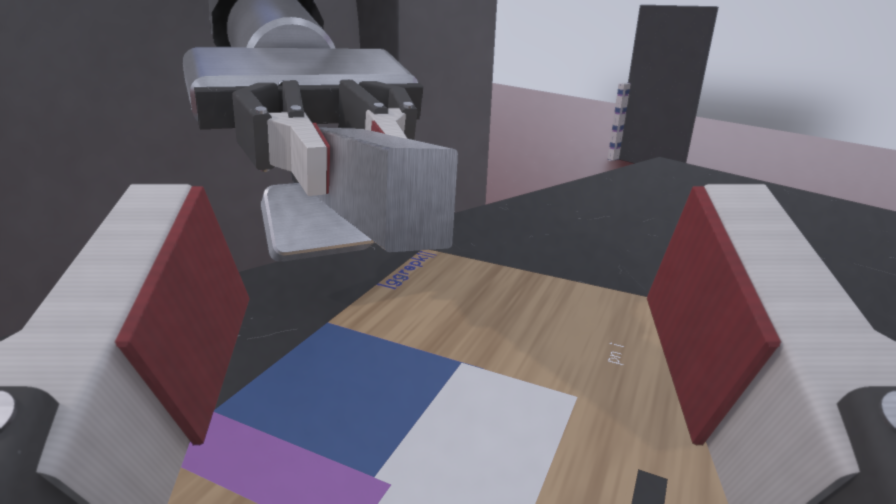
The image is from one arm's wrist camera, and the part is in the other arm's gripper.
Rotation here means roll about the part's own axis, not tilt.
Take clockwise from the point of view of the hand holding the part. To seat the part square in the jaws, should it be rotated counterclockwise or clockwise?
Clockwise
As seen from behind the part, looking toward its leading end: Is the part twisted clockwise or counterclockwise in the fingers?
Counterclockwise
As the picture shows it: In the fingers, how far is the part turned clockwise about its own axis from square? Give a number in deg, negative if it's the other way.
5
